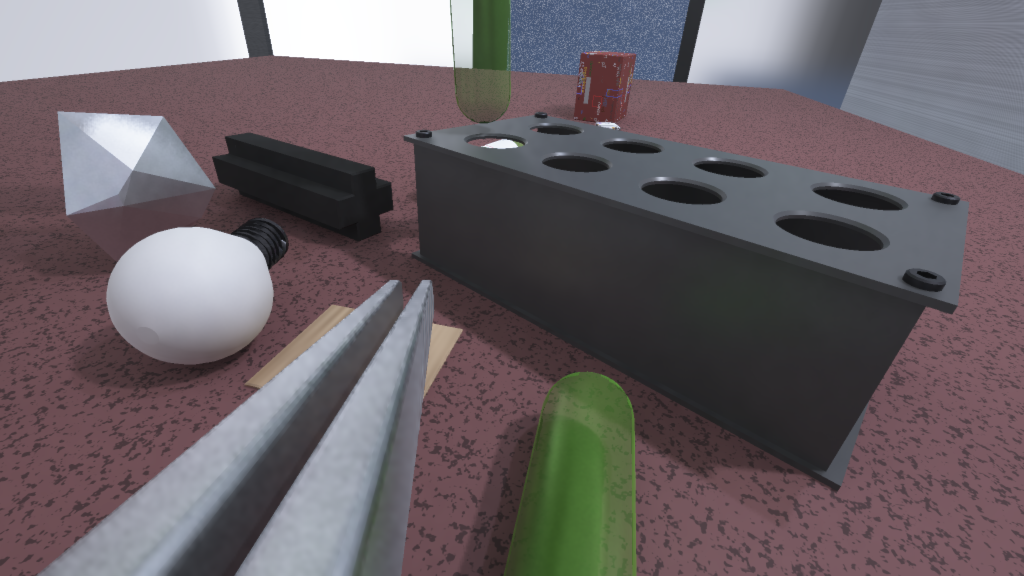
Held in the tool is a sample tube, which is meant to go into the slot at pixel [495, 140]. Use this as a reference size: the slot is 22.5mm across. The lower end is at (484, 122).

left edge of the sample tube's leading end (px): (478, 122)
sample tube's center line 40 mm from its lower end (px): (480, 6)
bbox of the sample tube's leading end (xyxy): [478, 121, 489, 123]
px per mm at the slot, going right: 2.6
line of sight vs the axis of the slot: 77°
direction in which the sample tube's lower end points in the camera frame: [0.01, 0.84, 0.54]
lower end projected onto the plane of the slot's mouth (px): (483, 130)
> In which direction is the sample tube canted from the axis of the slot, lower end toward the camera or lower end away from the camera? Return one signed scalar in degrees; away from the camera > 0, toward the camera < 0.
+2
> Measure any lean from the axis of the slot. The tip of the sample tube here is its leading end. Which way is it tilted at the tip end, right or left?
right
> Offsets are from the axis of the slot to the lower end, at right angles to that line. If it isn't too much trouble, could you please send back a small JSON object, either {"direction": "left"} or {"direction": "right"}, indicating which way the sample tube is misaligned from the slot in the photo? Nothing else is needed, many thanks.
{"direction": "left"}
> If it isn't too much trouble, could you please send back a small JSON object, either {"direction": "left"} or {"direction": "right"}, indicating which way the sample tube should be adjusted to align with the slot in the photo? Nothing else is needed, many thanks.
{"direction": "right"}
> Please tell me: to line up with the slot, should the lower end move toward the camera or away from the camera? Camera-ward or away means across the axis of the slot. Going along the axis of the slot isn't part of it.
toward
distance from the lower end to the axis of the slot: 16.6 mm
